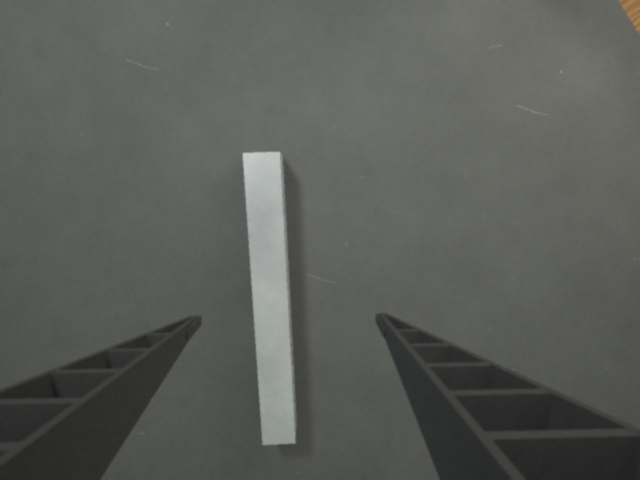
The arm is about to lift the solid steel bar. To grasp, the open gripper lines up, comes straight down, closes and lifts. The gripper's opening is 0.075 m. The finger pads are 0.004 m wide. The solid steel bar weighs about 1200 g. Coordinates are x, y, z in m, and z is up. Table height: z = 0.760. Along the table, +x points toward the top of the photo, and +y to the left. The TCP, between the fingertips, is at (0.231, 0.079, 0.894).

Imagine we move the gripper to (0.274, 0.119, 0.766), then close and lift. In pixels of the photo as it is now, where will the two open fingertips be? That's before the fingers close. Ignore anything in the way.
(197, 206) and (294, 205)

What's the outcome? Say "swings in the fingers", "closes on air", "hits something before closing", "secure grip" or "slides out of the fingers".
swings in the fingers

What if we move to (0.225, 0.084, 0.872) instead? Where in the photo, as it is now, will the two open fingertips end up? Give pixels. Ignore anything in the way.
(206, 315) and (357, 313)

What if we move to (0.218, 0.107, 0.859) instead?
(170, 320) and (311, 318)

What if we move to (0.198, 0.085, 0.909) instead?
(177, 413) and (364, 409)

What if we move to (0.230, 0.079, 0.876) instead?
(213, 309) and (368, 307)

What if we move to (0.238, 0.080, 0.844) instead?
(226, 276) and (358, 274)

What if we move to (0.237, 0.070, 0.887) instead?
(227, 302) and (393, 300)

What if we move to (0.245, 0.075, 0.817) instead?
(243, 255) and (359, 254)

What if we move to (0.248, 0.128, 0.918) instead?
(38, 299) and (252, 296)
